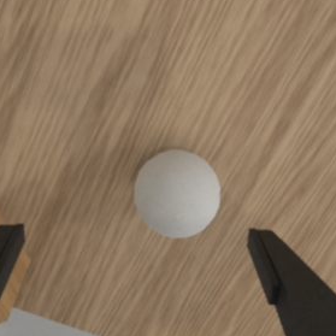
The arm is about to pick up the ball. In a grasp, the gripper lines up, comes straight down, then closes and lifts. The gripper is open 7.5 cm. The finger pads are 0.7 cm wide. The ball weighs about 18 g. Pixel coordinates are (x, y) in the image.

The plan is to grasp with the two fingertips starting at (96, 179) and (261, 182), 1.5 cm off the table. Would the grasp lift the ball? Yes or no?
Yes
